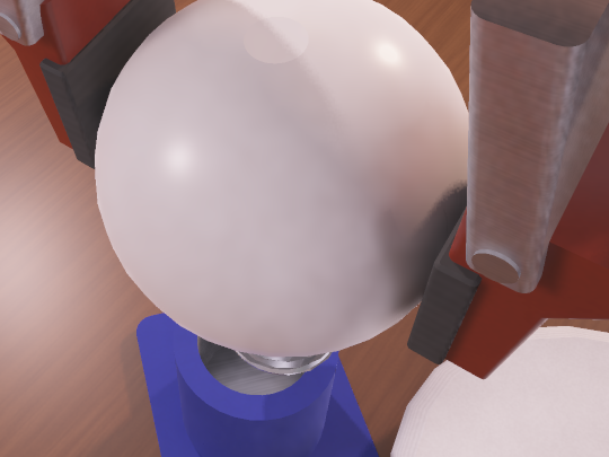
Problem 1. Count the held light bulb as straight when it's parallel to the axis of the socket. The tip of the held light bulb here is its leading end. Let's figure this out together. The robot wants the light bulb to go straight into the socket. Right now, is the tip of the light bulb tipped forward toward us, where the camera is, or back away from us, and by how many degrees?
Back away from us, 7 degrees.
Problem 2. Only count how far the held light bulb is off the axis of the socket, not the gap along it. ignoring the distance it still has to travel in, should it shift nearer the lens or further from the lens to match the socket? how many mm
further from the lens, 3 mm
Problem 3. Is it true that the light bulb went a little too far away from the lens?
No
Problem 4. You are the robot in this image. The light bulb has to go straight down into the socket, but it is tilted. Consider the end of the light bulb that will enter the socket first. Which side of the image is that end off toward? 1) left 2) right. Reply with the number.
2
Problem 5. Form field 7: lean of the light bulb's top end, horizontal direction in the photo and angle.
Left, 3°
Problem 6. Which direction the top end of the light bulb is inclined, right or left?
It is inclined to the left.
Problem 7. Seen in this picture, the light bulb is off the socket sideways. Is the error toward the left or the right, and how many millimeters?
Toward the right, 6 mm
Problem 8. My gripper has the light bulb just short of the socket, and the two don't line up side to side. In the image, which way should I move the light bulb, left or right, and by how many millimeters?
Left, 6 mm
